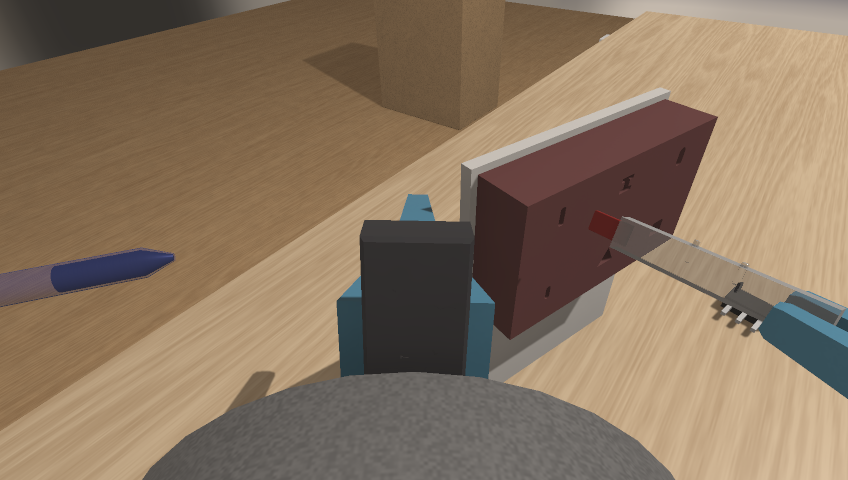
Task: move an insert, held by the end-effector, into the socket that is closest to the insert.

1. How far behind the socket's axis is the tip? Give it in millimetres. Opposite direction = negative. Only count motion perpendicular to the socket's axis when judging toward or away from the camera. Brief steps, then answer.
Tip at (592, 219), socket at (562, 216)
Gap along the axis ≈ 10.6 mm
Pushed straight in, it lands at (564, 203)
Its miss has a component of 5.2 px toward the viewer
Scale that way ≈ 1.61 px/mm
Offset = 5.2 / 1.61 = 3.2 mm
So: -3.2
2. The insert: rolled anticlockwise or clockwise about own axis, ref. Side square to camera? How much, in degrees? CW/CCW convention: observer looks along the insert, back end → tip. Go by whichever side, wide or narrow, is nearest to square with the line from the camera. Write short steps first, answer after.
Across its tip, its midline runs from (589, 229) to (596, 210)
Square to the camera, that would run from (587, 229) to (597, 210)
So it's rolled about 12° anticlockwise
So: Anticlockwise, 12 degrees
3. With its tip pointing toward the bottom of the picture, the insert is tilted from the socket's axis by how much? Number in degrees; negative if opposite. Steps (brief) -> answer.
Tip at (592, 219)
30 mm back along its center line: (693, 265)
If it were straight, that would be at (688, 276)
The difference has a component of 11.5 px toward the top of the picture
At about 4.12 px/mm, that's 11.5 / 4.12 = 2.8 mm
Its back end leans asin(2.8 / 30) = 5° that way, so its tip points toward the bottom of the picture
So: +5
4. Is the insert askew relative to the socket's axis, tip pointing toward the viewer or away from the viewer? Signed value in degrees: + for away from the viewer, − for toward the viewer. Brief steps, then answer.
If it were straight, the insert would be seen about 64° from end-on
It's seen about 61° from end-on
Its back end leans 64 - 61 = 3° toward the viewer, so its tip points away from the viewer
So: +3
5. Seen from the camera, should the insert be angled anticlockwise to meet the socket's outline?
Yes
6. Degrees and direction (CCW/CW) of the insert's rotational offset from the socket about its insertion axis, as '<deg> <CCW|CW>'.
24 CW
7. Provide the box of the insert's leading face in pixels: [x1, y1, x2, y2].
[587, 210, 597, 229]
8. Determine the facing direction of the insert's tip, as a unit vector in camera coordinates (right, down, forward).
[-0.58, -0.40, 0.71]
